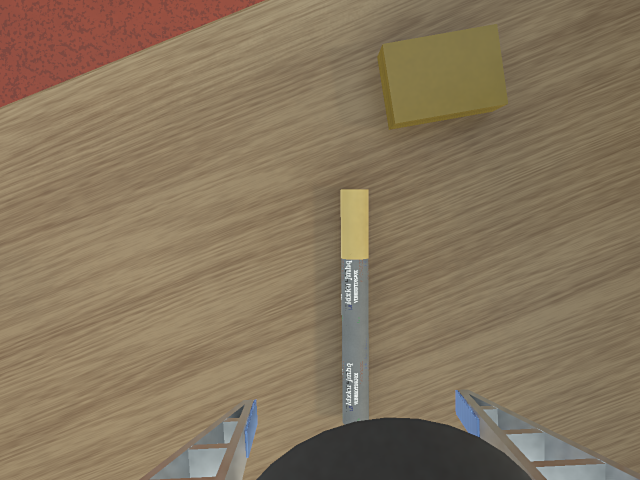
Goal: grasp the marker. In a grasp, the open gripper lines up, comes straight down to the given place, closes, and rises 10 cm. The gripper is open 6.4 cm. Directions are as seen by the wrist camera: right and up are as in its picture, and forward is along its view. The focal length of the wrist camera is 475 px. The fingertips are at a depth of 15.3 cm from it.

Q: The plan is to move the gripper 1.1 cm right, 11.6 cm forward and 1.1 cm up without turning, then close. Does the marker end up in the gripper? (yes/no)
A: no

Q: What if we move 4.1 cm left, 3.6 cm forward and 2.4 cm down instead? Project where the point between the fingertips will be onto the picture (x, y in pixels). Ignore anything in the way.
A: (246, 435)
